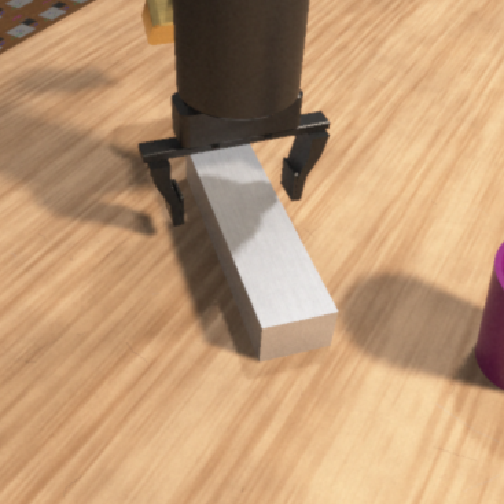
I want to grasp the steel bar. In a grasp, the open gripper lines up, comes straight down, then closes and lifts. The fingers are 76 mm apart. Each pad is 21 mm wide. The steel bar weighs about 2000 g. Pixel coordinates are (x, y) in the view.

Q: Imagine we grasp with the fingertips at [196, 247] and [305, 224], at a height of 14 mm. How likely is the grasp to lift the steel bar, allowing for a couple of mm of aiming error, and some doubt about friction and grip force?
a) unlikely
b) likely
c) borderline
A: c
